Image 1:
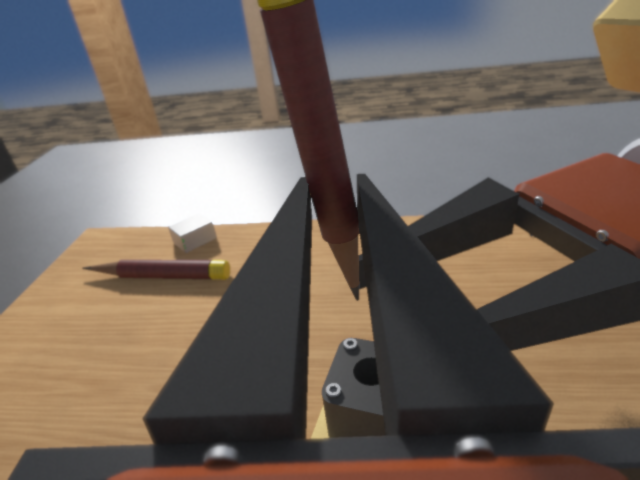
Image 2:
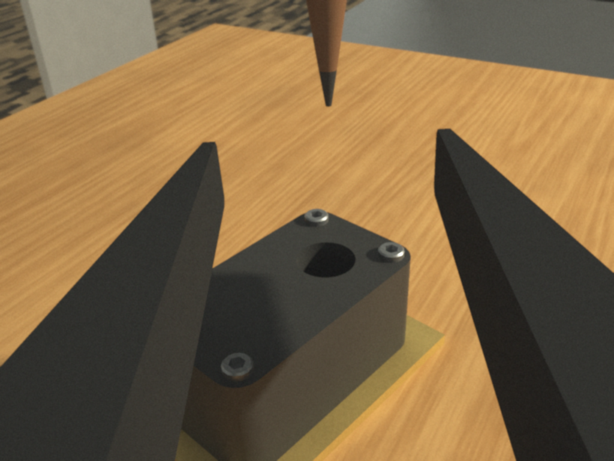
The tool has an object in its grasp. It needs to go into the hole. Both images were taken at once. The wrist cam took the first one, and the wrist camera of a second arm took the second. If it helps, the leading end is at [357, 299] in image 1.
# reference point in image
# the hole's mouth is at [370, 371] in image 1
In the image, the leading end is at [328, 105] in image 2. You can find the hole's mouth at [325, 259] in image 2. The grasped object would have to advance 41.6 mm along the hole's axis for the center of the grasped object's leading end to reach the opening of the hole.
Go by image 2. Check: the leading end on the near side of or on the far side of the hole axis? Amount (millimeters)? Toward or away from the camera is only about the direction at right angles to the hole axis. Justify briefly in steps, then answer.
Image 2: leading end at [328, 105], hole at [325, 259]
Image 1: leading end at [357, 299], hole at [370, 371]
Let g be the gap along the axis, d the offset away from image 2's camera, and s the offset to the right in image 2
s ≈ 1.4 mm
In image 2 it looks 35.4 mm out along the axis: 0.81 g + 0.59 d = 35.4
In image 1 it looks -3.5 mm across the axis (right is positive): -0.9 d - 0.44 s = -3.5
Solving: g = 41.4 mm, d = 3.2 mm
Answer: far side, 3.2 mm
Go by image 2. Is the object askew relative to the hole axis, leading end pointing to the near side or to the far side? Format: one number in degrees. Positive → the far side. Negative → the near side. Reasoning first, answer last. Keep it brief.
If it were straight, the object would be seen about 67° from end-on
It's seen about 75° from end-on
Its rear end leans 75 - 67 = 8° to the far side, so its leading end points to the near side
Answer: -8
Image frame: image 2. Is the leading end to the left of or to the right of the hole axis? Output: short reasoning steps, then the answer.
Leading end at [328, 105], hole at [325, 259]
Gap along the axis ≈ 41.6 mm
Pushed straight in, it lands at [330, 252]
Its miss has a component of 5.2 px right
Scale that way ≈ 3.77 px/mm
Offset = 5.2 / 3.77 = 1.4 mm
Answer: right
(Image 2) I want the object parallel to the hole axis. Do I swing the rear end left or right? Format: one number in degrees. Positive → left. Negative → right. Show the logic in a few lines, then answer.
Leading end at [328, 105]
10 mm back along its center line: [327, 62]
If it were straight, that would be at [327, 63]
The difference has a component of 0.1 px left
At about 4.47 px/mm, that's 0.1 / 4.47 = 0.0 mm
Its rear end leans asin(0.0 / 10) = 0° that way
Answer: 0
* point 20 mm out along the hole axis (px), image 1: [368, 338]
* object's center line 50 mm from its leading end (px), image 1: [330, 189]
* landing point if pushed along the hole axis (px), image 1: [362, 371]
